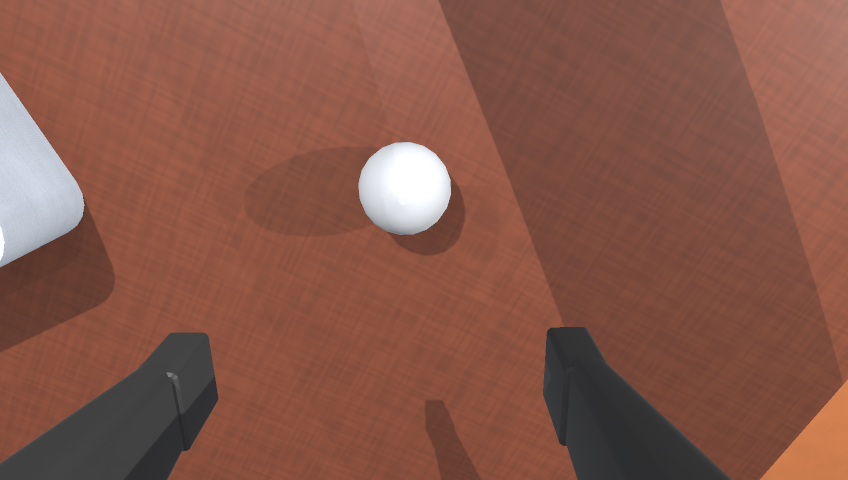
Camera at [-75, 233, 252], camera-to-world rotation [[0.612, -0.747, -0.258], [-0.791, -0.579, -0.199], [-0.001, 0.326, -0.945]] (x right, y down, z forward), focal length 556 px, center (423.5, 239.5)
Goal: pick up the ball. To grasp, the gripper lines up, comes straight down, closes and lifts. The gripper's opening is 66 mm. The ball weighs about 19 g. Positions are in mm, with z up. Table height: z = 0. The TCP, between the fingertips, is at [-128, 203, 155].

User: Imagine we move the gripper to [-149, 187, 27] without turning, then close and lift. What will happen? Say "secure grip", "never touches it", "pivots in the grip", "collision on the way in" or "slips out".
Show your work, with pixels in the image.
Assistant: Open fingertips: [327, 260] and [479, 258]
Their height above the table: 27 mm
Way in: clear.
Between the pads: nothing. They close 5 mm to the side of it.
Answer: never touches it

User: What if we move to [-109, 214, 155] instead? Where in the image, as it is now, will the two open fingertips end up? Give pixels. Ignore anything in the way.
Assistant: [214, 269] and [565, 264]

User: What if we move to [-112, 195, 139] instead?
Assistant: [309, 299] and [605, 295]

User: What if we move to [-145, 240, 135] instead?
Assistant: [71, 285] and [357, 281]

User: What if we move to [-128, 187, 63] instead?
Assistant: [344, 253] and [526, 250]

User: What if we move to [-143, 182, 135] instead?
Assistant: [288, 410] and [552, 407]

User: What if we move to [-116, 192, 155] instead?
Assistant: [295, 356] and [628, 351]

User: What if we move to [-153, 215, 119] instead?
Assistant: [175, 335] and [421, 332]

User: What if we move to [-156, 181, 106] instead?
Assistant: [288, 382] and [504, 379]
